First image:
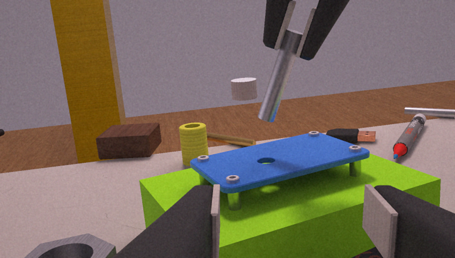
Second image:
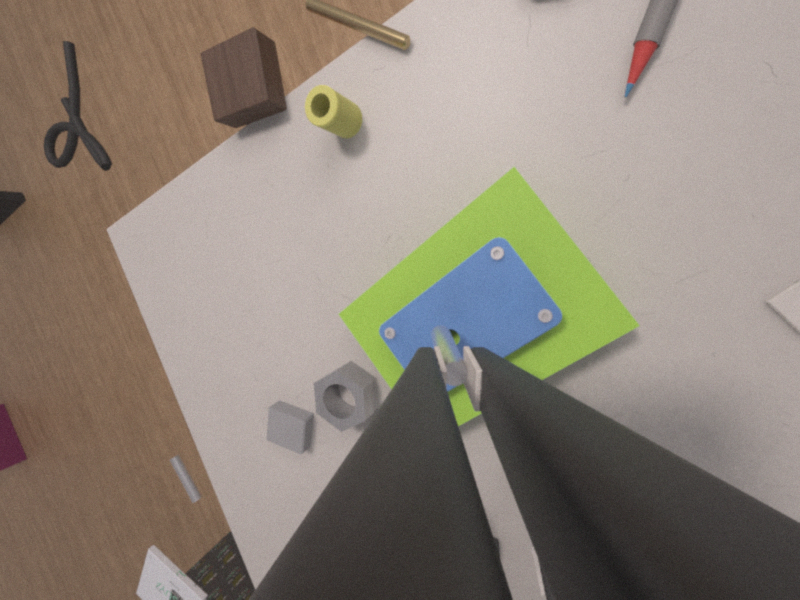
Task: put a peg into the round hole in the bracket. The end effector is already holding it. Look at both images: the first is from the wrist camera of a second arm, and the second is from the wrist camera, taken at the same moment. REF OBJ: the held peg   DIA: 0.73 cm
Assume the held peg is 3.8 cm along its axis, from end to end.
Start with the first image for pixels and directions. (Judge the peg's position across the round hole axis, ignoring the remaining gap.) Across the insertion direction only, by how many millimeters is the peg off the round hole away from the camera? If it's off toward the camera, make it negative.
+5.9 mm

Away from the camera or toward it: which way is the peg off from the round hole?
away

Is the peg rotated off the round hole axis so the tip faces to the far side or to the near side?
Far side

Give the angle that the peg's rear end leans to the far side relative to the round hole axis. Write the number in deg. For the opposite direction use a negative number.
-5

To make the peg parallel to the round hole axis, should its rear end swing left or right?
Left

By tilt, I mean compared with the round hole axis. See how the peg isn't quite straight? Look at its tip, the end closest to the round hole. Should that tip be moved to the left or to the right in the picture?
Right
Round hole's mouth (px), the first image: (266, 160)
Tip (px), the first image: (265, 118)
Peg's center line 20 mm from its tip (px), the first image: (280, 74)
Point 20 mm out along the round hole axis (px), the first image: (263, 114)
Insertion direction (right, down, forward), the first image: [0.08, 0.96, 0.26]
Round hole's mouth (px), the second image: (451, 338)
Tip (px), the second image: (440, 334)
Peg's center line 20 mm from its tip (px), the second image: (447, 352)
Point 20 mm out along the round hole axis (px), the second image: (438, 352)
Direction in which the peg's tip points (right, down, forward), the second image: [0.00, -0.20, 0.98]
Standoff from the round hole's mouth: 16.6 mm
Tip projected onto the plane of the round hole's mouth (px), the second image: (451, 324)
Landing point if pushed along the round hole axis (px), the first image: (268, 155)

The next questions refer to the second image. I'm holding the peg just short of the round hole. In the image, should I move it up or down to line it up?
down

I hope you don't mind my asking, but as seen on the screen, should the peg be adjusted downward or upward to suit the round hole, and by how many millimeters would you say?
Downward, 6.0 mm
